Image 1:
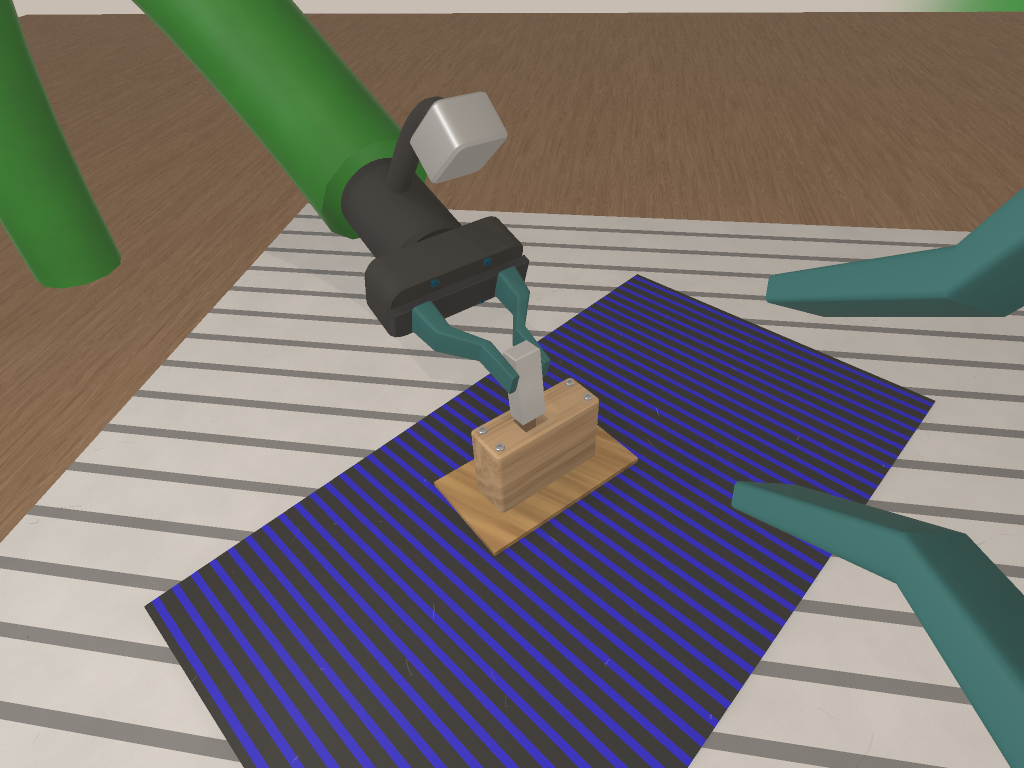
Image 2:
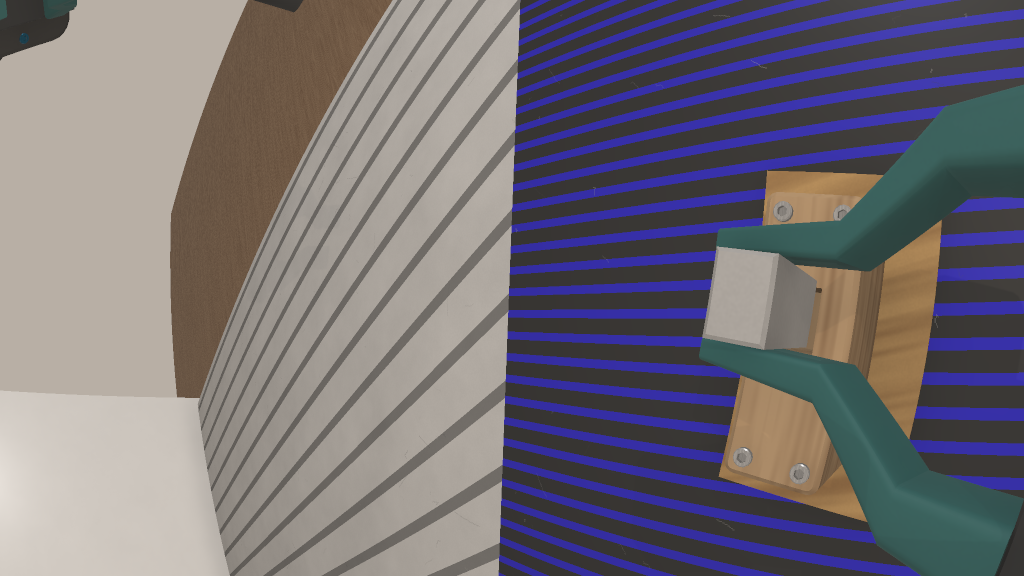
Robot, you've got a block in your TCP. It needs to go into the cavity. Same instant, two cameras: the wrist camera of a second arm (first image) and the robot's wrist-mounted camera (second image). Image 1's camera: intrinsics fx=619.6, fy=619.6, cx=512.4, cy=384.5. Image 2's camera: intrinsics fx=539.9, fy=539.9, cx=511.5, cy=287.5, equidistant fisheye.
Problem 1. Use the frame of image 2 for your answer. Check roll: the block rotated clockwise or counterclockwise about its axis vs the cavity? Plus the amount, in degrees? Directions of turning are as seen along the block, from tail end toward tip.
0 deg

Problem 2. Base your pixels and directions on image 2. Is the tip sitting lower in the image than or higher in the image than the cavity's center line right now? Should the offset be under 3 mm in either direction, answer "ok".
ok

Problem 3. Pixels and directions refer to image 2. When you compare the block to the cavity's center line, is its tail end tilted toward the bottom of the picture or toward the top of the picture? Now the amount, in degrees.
1 deg up

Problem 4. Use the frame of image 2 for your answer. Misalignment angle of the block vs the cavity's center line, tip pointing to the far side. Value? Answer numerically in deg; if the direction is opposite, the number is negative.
5

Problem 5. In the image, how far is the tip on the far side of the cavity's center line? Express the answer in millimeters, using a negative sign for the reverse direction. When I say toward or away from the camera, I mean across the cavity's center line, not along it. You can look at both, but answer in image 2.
0.0
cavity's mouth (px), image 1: (530, 419)
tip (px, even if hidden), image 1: (528, 414)
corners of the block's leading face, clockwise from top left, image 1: (512, 416), (533, 405), (543, 413), (523, 425)
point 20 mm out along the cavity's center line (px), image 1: (530, 393)
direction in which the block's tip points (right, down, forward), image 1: [0.10, 0.78, 0.62]
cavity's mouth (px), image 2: (795, 318)
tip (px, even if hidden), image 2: (790, 310)
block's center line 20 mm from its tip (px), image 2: (772, 305)
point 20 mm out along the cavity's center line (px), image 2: (770, 315)
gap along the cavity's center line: 5.0 mm
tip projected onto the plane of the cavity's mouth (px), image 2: (796, 311)
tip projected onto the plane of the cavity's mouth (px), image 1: (528, 421)

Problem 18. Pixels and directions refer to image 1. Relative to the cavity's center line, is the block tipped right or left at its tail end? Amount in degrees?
4 deg left
